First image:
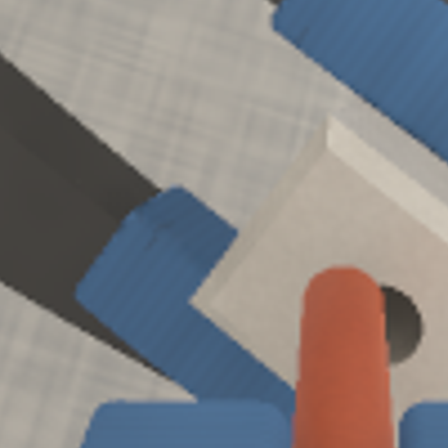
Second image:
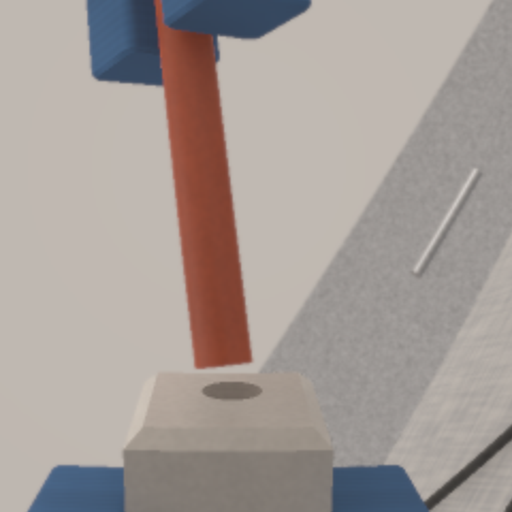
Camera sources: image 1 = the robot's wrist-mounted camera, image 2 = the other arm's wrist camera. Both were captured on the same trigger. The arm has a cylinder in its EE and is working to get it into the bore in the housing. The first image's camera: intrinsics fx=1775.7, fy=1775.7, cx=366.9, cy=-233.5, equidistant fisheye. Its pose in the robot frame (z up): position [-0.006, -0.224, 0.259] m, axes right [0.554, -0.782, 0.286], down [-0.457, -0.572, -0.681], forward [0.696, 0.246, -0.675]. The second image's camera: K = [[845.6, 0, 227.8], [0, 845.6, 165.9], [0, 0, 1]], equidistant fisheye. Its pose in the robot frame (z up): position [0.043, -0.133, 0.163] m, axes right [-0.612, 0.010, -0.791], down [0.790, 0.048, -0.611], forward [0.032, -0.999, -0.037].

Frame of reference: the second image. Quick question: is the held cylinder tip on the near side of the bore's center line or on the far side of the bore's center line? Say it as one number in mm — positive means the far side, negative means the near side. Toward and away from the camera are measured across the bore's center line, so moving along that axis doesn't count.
-3
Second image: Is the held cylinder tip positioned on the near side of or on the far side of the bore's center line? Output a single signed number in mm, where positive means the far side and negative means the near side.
-3
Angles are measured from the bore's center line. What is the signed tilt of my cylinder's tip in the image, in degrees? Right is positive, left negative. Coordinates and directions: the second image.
7°
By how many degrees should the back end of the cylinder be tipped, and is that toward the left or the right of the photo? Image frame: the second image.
7°, toward the right.
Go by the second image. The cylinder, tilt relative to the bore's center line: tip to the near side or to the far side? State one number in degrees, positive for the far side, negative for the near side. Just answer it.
-15
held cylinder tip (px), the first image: (342, 303)
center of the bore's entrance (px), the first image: (381, 326)
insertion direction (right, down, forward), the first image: [0.26, 0.05, 0.96]
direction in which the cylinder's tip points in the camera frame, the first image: [-0.02, 0.00, 1.00]
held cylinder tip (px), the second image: (223, 365)
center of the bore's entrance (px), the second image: (231, 390)
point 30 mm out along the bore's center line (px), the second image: (232, 99)
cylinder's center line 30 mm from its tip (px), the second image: (190, 78)
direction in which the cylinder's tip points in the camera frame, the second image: [0.12, 0.97, -0.21]
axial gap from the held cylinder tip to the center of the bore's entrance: 4 mm
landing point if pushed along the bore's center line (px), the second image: (223, 399)
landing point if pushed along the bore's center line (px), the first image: (356, 292)
